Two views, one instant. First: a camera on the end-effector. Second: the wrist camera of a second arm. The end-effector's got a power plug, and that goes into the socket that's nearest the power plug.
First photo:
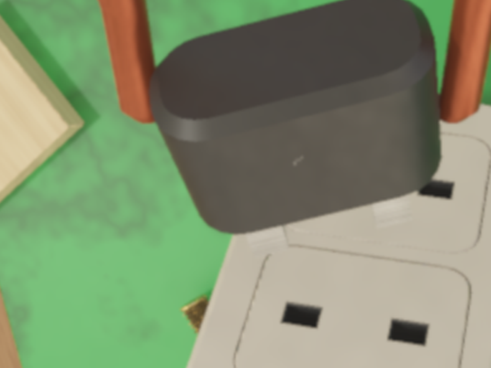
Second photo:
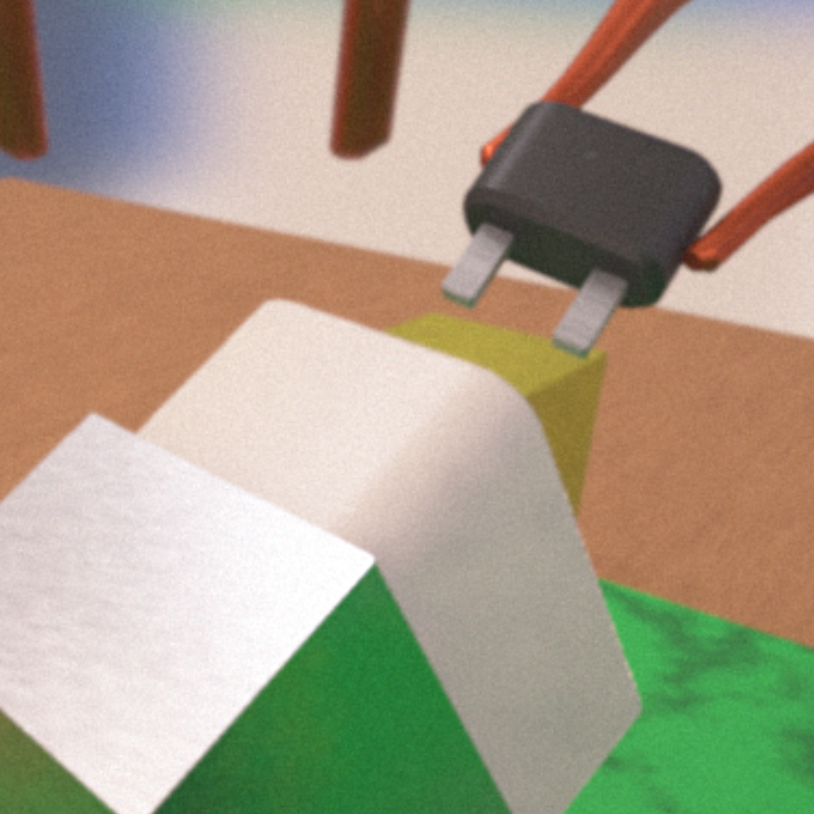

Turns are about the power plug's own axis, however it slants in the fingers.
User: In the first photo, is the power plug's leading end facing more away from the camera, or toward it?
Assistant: Away
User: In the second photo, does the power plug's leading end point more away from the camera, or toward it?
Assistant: Toward
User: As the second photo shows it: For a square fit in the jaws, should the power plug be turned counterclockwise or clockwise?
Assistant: Counterclockwise
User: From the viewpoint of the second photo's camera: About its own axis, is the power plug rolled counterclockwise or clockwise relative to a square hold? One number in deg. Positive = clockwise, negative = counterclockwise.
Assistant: +9
